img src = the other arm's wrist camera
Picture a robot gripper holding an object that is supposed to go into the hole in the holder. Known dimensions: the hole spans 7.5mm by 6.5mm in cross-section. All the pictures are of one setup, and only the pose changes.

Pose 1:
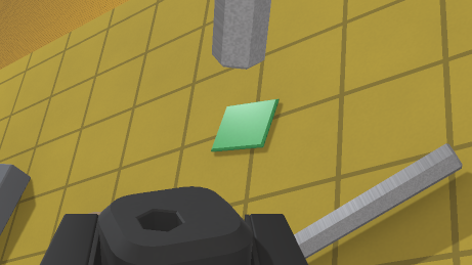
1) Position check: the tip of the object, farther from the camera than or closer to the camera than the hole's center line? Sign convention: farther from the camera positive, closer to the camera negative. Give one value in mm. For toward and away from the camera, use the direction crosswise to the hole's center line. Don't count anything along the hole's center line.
-3
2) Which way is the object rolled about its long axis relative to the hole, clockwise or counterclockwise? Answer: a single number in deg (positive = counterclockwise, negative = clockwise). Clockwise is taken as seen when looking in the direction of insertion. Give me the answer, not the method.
-1
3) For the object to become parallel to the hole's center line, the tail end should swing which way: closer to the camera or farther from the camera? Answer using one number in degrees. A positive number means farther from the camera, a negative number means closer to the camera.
+9
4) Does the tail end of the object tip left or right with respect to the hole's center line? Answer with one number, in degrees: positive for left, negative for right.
-1

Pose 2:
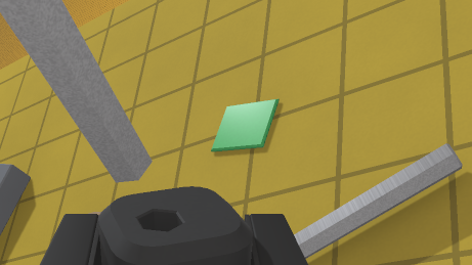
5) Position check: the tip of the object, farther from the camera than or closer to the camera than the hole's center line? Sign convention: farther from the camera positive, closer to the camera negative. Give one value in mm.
-2
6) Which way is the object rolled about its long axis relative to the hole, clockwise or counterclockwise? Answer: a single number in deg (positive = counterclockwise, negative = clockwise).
+2
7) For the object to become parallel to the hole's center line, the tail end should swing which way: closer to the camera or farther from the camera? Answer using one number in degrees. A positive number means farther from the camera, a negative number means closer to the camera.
+30
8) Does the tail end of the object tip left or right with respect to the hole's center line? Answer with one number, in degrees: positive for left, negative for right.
+18
